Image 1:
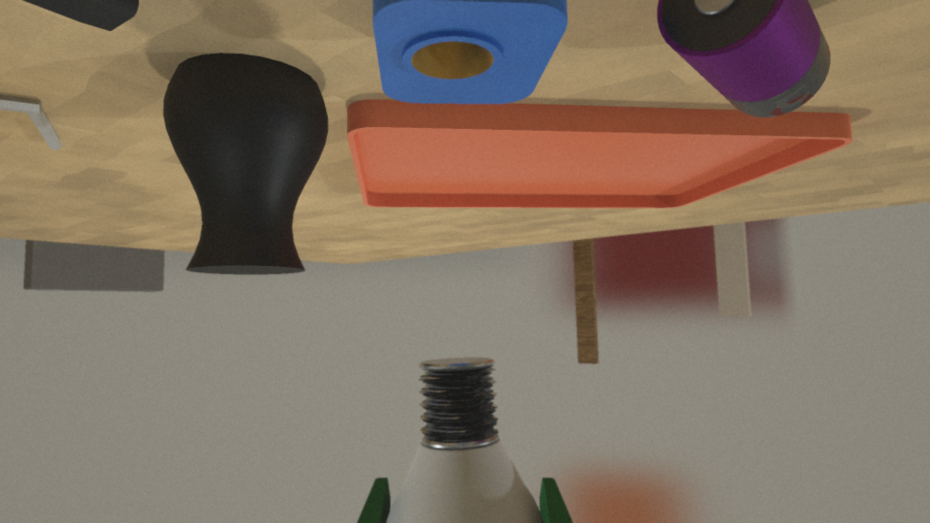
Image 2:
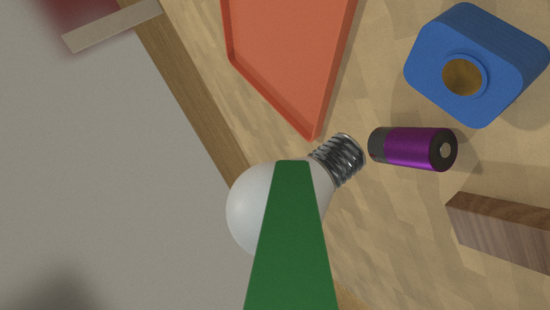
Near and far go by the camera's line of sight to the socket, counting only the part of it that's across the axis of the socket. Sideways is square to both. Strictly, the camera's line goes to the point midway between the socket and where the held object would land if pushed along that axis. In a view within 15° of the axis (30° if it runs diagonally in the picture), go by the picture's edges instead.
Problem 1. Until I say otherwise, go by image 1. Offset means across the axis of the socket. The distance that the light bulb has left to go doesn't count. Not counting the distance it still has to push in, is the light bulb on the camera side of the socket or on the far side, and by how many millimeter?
On the far side, 4.7 mm.
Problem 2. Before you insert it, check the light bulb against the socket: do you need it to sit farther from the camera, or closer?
Closer
